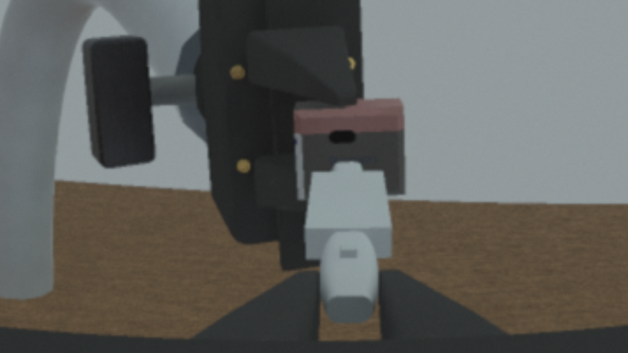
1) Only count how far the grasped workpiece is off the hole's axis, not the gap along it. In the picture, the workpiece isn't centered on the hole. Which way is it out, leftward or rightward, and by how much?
Rightward, 1.3 mm
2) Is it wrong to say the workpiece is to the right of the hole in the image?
No
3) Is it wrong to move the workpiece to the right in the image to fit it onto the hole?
Yes
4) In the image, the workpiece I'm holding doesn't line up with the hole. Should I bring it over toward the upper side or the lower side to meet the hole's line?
upper
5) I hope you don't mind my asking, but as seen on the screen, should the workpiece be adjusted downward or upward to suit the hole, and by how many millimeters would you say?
Upward, 4.5 mm
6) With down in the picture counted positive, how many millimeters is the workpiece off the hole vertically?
4.5 mm
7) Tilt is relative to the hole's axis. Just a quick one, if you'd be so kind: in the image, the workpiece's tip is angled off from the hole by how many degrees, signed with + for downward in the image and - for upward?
-3°
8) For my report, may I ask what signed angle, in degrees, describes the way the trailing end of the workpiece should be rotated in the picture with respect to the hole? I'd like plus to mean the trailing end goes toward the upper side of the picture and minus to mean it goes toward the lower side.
+3°
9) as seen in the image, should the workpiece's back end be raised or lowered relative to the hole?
it should be raised.
